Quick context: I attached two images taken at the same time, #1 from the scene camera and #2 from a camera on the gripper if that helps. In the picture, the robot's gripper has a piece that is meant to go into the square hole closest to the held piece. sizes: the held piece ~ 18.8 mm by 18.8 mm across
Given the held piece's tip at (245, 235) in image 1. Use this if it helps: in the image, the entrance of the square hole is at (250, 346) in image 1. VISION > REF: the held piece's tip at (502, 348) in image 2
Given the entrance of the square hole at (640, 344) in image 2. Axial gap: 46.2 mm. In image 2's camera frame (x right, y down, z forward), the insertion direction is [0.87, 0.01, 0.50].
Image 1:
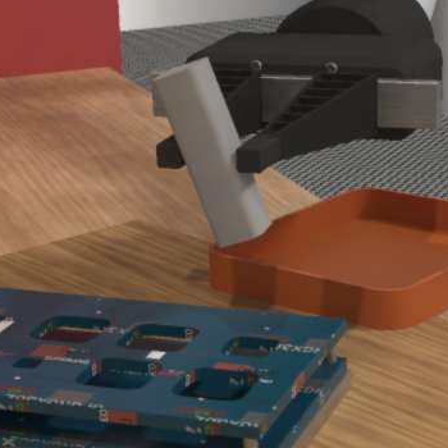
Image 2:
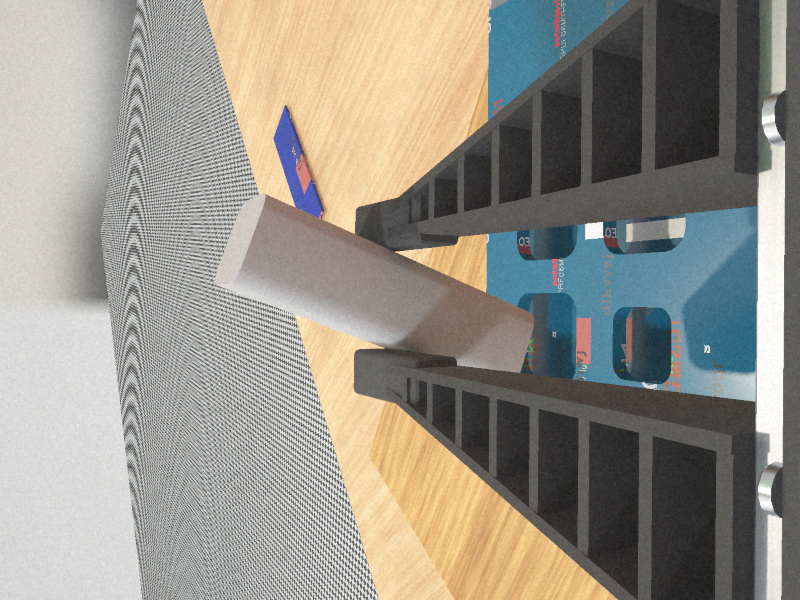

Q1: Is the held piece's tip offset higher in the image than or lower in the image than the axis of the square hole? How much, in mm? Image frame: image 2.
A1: 0.1 mm higher
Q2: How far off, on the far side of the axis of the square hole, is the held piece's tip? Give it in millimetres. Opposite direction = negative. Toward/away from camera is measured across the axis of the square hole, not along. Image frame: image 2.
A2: 0.9
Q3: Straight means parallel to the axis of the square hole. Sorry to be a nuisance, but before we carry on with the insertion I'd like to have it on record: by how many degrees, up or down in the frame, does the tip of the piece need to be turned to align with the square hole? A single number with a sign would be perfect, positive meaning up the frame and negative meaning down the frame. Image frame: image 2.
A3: +20°
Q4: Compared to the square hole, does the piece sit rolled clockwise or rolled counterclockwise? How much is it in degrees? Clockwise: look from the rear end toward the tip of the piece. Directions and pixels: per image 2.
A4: 0°
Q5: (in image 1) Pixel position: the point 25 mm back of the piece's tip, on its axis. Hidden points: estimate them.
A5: (221, 175)
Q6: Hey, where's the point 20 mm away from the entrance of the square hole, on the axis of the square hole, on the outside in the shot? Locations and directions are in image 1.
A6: (248, 298)
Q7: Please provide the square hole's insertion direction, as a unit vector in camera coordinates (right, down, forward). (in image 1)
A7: [0.04, 0.95, 0.30]
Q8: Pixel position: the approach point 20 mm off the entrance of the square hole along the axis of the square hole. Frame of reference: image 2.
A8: (585, 346)
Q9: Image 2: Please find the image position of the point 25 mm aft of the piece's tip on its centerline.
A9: (417, 313)
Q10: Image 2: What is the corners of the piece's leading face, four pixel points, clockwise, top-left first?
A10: (491, 311), (537, 311), (515, 389), (469, 381)
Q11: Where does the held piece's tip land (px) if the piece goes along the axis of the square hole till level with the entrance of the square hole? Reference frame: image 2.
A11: (638, 344)
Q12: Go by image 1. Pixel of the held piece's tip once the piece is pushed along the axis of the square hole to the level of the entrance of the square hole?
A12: (249, 347)
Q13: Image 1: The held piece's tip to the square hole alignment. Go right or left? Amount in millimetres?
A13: 0.4 mm right
